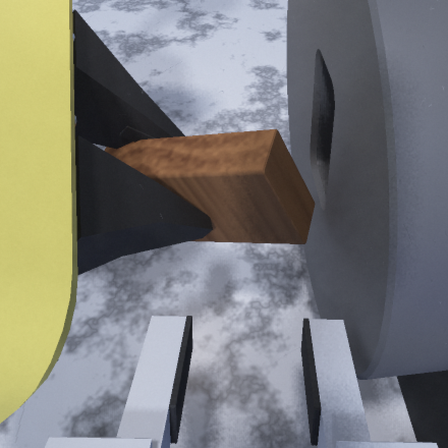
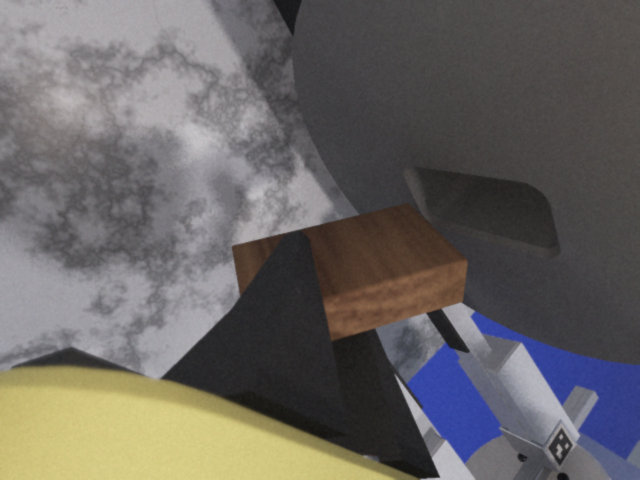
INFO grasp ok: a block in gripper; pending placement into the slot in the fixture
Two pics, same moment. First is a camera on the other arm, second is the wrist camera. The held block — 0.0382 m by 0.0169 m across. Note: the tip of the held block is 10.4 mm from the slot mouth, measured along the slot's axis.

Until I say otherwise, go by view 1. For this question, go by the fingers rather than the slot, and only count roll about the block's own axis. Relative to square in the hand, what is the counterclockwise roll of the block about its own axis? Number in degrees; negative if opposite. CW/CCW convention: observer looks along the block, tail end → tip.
+8.5
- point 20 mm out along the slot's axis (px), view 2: (430, 254)
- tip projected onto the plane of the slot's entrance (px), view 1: (325, 186)

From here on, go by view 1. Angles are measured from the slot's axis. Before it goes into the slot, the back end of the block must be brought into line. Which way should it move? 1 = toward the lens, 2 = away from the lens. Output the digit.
1

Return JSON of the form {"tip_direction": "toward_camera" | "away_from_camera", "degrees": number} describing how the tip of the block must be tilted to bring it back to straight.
{"tip_direction": "away_from_camera", "degrees": 30.1}
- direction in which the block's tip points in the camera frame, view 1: [0.90, -0.06, -0.43]

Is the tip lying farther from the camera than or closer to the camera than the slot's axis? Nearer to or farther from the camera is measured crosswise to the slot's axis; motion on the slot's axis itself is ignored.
closer
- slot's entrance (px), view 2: (472, 209)
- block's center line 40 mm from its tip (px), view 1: (184, 191)

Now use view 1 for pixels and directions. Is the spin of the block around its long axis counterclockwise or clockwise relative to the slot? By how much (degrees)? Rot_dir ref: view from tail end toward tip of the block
clockwise, 6.7°

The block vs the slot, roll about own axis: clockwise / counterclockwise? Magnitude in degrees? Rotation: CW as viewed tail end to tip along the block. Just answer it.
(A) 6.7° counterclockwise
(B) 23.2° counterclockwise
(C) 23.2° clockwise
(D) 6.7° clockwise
D
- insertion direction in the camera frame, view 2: [0.69, -0.68, 0.25]
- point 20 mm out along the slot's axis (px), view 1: (256, 137)
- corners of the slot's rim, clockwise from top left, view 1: (317, 49), (334, 94), (323, 210), (310, 161)
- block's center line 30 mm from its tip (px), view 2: (348, 271)
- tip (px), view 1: (292, 189)
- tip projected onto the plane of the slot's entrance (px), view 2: (452, 227)
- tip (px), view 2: (433, 248)
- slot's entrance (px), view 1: (320, 132)

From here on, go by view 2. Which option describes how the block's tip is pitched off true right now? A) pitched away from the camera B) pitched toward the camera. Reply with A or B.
A
